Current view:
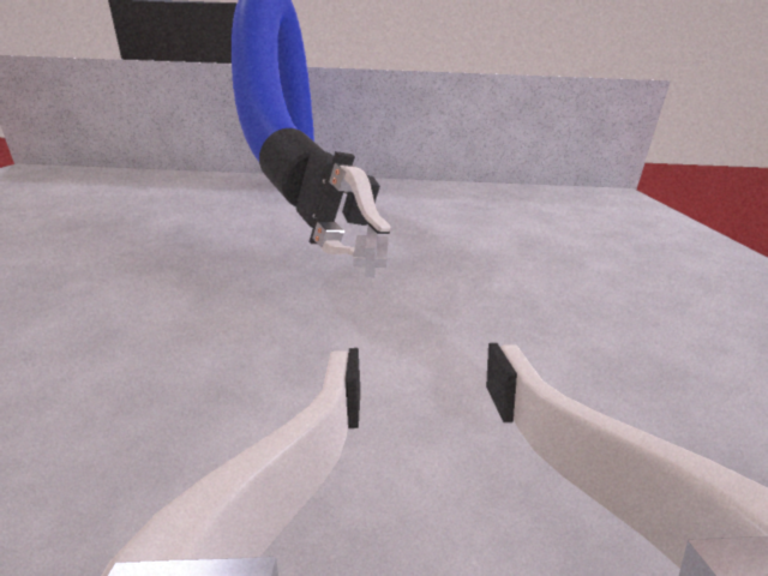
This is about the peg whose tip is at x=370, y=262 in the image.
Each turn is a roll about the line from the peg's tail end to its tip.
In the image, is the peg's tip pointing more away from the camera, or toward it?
toward
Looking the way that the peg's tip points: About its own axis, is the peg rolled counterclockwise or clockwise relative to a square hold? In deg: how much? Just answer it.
18 degrees clockwise
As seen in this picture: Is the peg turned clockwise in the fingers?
no
